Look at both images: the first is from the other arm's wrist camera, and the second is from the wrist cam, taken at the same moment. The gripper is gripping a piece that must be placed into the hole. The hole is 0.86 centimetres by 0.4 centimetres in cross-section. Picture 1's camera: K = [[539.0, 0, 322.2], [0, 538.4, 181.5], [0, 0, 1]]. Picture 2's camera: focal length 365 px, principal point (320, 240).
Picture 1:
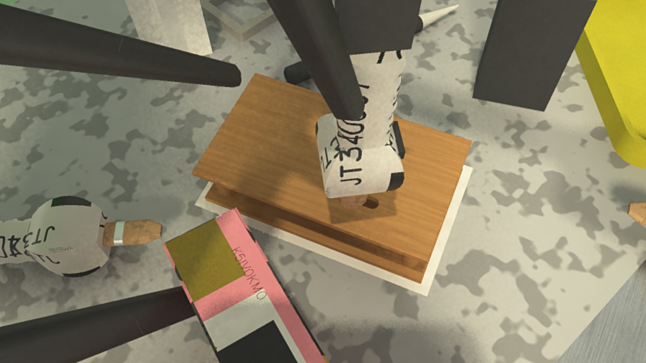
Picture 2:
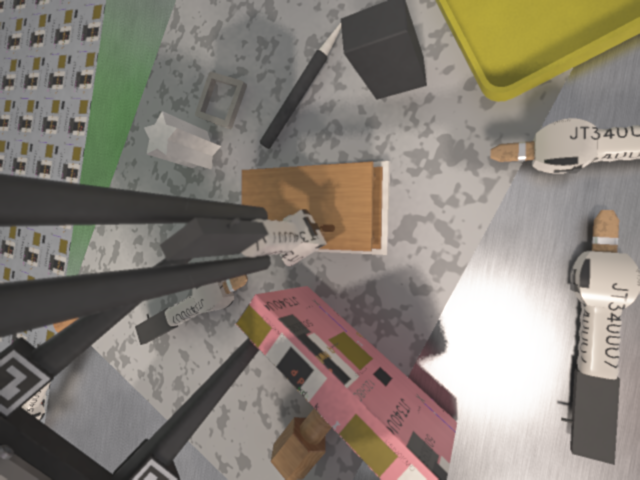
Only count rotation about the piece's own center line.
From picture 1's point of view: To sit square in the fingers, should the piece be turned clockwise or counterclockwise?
Clockwise
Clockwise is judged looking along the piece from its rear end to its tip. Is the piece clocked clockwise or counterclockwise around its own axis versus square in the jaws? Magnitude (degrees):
27° counterclockwise
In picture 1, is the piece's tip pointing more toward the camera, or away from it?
Away
